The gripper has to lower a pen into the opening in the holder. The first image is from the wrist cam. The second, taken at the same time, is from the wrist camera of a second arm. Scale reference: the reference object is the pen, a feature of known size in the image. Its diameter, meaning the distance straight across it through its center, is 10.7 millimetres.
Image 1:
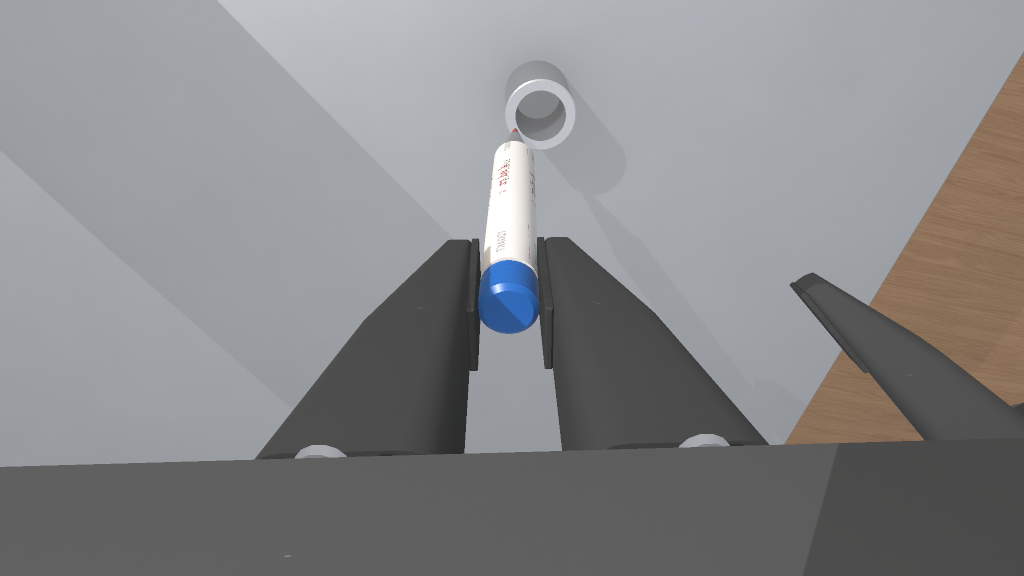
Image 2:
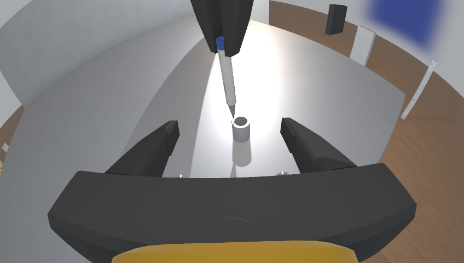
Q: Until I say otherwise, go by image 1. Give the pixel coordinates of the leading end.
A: (515, 129)

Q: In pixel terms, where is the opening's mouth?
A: (540, 116)

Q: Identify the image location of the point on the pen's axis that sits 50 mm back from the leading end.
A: (512, 199)

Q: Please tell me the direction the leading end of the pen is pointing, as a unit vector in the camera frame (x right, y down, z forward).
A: [0.01, -0.54, 0.84]

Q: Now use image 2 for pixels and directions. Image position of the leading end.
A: (233, 118)

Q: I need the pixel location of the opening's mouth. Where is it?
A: (240, 121)

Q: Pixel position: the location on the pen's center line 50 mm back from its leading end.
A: (228, 82)

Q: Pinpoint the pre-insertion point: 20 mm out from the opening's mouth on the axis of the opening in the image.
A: (240, 108)

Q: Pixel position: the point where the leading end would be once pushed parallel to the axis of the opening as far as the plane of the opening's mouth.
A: (233, 119)

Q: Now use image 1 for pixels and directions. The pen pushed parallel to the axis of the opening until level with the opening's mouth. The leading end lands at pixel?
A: (515, 127)

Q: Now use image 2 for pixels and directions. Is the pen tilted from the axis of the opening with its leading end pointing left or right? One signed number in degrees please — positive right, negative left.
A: 2

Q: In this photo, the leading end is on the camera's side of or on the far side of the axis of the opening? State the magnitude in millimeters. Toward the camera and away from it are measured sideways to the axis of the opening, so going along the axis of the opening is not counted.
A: far side, 2.6 mm

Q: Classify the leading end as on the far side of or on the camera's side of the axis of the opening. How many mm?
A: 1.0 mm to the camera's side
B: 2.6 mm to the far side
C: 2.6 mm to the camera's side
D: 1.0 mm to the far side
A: B

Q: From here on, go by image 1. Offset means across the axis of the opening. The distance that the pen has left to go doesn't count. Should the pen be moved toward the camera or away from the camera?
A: toward the camera

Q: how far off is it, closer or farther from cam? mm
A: farther, 2.5 mm

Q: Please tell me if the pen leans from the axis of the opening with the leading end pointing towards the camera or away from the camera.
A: towards
